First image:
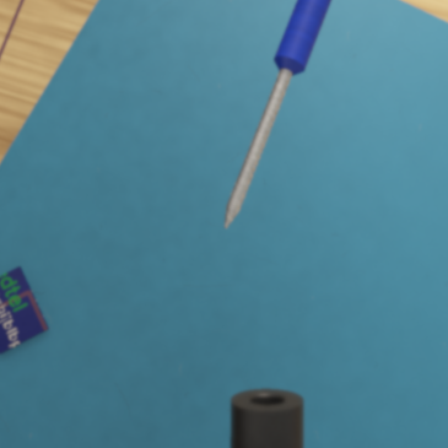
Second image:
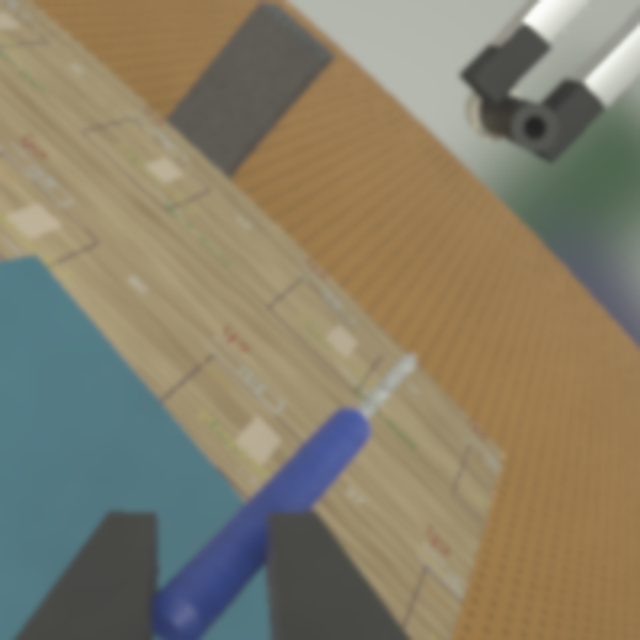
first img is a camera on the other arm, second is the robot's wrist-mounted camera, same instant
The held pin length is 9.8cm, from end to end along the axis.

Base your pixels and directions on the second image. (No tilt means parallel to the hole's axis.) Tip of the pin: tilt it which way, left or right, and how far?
26.8° to the left
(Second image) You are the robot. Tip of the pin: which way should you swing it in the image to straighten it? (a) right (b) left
b
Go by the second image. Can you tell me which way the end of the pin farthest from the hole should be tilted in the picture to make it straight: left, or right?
Right
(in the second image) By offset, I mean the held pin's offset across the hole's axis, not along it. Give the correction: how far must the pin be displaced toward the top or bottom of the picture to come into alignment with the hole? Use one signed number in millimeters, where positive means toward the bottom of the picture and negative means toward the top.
-43.1 mm
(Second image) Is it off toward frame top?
No
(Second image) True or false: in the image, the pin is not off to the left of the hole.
False
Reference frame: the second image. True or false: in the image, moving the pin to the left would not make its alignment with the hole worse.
False
